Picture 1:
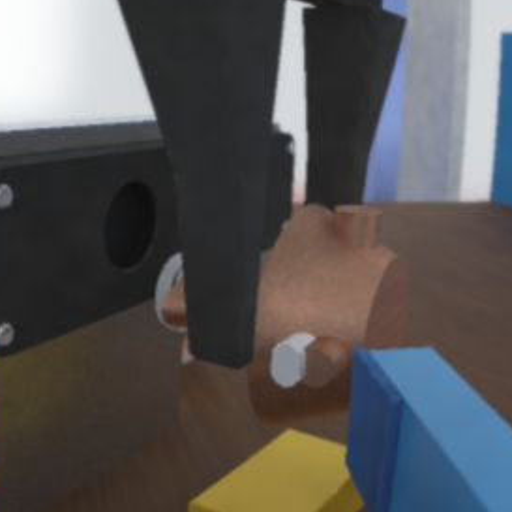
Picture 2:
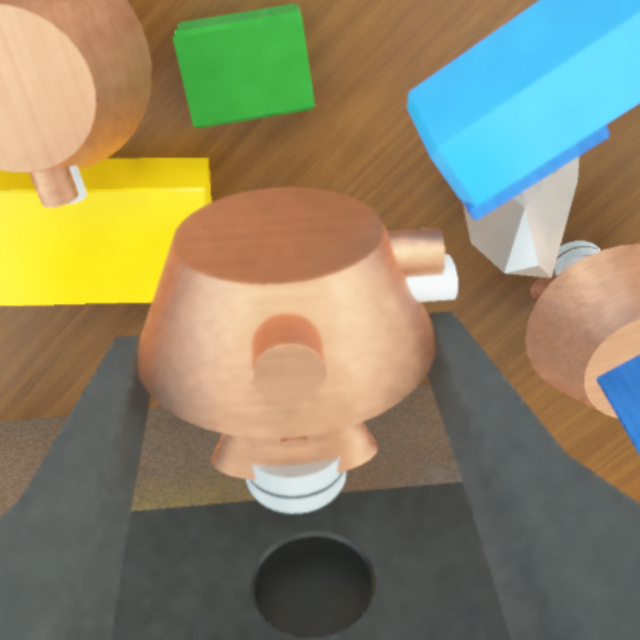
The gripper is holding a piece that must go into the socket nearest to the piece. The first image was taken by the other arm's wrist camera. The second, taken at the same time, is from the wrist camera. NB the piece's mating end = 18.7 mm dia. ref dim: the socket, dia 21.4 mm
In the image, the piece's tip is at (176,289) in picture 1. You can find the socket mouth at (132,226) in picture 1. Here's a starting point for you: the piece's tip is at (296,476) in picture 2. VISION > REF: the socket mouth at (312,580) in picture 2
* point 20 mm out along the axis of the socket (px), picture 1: (204,239)
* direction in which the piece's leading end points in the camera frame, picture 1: [-0.82, -0.11, 0.56]
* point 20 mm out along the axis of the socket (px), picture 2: (306,502)
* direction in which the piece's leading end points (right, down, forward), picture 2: [0.05, 0.86, 0.51]
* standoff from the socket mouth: 12 mm
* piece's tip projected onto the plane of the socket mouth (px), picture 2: (300,522)
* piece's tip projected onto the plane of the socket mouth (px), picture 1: (134,280)

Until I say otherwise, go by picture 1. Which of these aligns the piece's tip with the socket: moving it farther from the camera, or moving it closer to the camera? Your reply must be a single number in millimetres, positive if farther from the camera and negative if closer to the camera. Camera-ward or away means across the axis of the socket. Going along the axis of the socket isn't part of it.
-6

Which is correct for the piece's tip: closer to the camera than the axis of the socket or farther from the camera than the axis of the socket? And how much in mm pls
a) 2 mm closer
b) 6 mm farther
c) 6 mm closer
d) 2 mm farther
b

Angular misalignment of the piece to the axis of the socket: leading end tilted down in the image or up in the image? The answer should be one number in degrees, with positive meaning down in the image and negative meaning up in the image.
0

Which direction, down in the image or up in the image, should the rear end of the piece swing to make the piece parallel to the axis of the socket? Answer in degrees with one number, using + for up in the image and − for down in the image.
0

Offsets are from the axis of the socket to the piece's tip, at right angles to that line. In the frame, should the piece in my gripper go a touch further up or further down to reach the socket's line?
up

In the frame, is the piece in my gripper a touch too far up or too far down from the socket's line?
down
